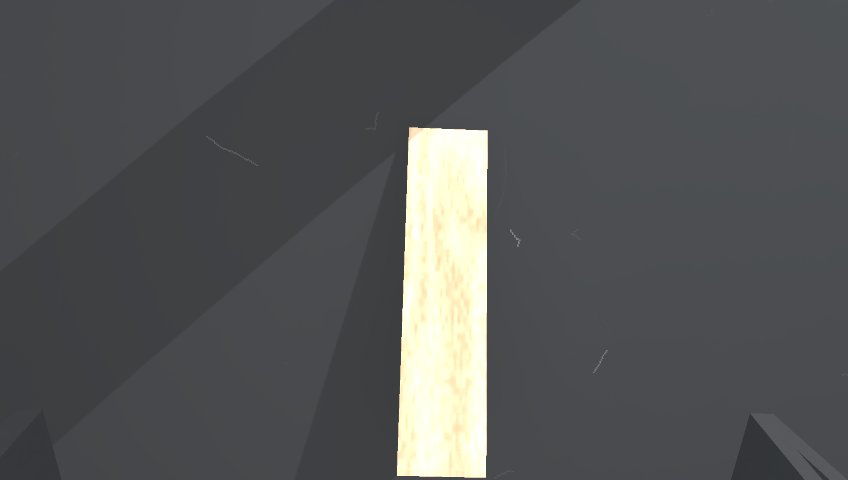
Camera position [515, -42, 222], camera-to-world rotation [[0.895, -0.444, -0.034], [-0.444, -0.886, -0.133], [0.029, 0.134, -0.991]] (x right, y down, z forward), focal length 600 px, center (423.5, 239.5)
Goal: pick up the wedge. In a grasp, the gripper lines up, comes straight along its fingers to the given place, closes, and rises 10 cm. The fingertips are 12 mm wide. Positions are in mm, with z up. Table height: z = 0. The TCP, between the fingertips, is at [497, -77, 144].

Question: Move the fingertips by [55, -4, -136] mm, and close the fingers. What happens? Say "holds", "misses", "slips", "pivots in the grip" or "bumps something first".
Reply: bumps something first

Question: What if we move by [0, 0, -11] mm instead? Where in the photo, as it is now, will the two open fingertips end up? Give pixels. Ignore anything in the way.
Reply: [95, 414] and [702, 417]

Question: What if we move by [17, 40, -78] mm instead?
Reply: [209, 140] and [577, 147]

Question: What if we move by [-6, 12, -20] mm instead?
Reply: [53, 344] and [616, 349]

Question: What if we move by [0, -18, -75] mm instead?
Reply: [253, 368] and [611, 370]

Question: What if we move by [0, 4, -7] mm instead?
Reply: [65, 399] and [704, 403]
